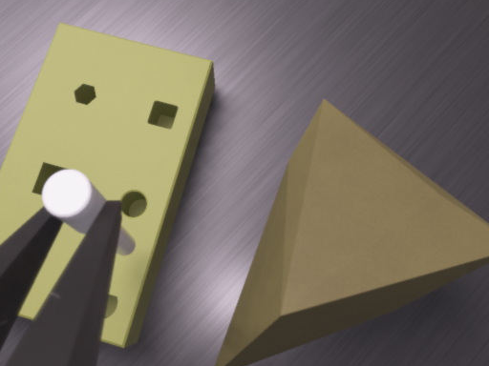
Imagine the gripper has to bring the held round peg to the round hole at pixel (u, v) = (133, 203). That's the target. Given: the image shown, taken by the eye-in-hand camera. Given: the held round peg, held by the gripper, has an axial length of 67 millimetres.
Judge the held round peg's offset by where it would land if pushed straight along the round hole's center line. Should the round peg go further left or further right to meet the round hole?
left
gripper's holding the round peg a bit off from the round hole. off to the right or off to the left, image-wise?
to the right
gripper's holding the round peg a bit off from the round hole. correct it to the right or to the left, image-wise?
to the left
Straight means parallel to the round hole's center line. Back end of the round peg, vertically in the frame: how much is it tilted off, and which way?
4°, up
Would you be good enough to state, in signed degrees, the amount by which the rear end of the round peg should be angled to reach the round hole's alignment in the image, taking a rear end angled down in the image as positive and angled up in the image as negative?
+4°
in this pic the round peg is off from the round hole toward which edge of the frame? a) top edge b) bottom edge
b
